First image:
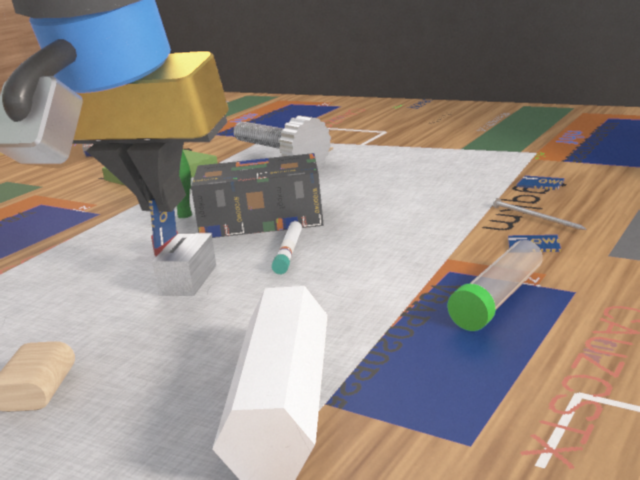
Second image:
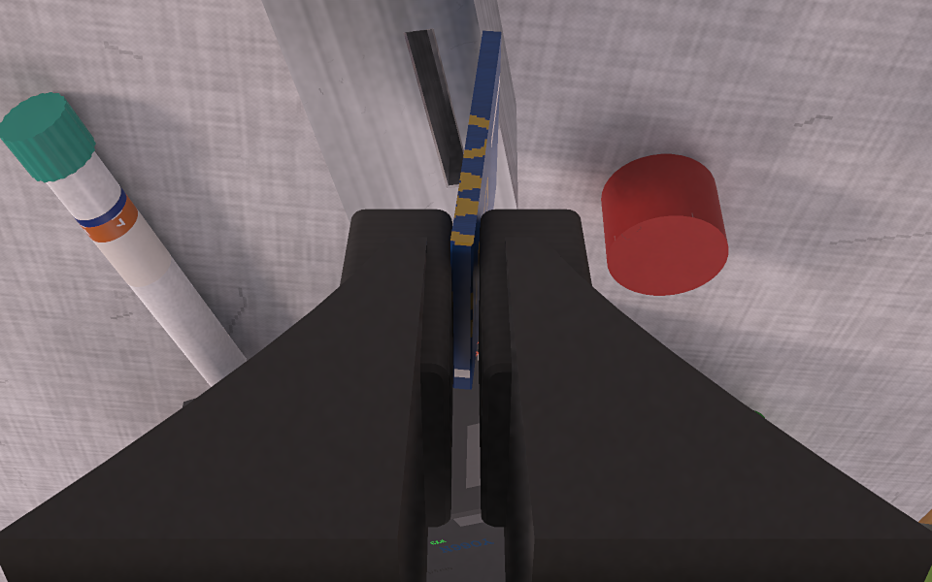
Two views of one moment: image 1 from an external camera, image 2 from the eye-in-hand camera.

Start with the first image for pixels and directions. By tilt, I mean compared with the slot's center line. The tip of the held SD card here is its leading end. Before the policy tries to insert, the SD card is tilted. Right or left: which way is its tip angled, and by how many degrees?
Left, 4 degrees
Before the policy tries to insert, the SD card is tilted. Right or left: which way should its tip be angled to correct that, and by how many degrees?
Right, 4 degrees
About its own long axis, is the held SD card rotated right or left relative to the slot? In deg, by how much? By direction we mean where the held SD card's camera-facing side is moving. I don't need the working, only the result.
left, 11°
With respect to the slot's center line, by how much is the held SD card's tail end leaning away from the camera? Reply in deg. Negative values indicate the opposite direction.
-2
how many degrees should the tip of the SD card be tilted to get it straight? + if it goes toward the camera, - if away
+2°
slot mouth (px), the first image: [177, 245]
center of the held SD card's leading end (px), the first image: [165, 241]
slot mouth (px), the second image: [440, 114]
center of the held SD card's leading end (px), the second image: [490, 113]
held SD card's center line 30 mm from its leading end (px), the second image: [464, 308]
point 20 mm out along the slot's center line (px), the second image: [433, 230]
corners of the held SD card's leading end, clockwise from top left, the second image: [482, 29], [501, 30], [496, 185], [480, 183]
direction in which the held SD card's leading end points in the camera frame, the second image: [0.10, -0.77, 0.63]
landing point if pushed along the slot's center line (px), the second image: [490, 94]
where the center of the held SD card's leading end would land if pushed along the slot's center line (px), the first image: [166, 246]
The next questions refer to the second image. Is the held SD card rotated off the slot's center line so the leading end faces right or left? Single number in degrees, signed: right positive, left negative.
5
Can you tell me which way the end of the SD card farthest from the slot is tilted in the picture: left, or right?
Left
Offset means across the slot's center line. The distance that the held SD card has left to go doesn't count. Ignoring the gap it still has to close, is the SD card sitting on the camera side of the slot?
Yes
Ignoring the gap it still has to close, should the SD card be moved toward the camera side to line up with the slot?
No
